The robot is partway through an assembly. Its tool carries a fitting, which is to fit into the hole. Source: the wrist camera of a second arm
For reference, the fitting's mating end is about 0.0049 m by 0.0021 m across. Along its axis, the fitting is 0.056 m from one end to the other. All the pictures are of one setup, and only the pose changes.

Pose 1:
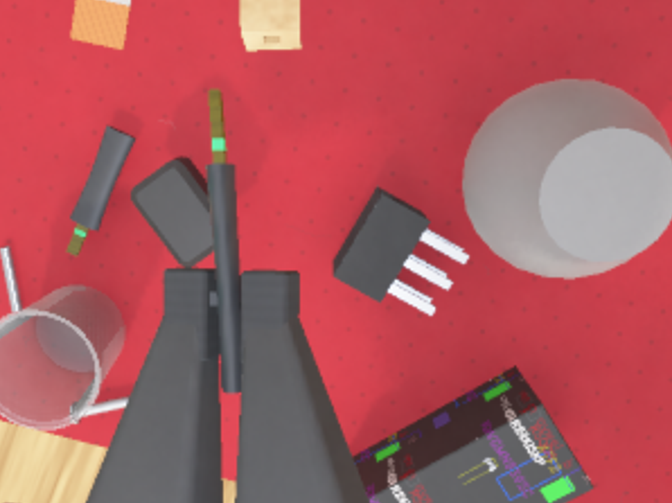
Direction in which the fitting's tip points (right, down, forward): [-0.07, -1.00, -0.06]

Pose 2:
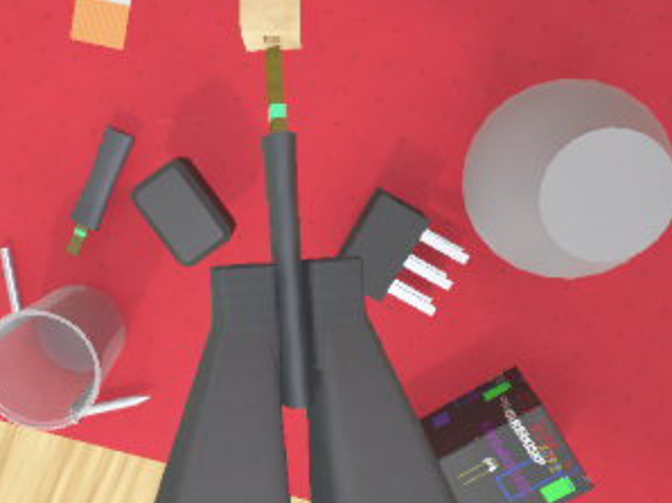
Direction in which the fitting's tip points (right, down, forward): [-0.07, -1.00, -0.03]

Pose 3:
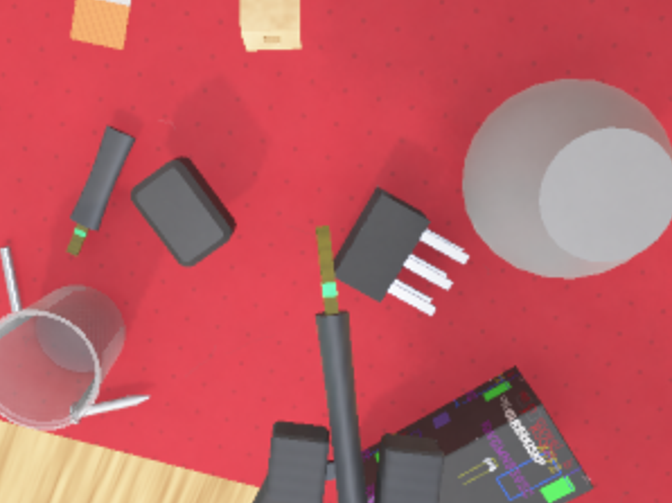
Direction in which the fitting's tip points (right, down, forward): [-0.11, -0.99, 0.01]
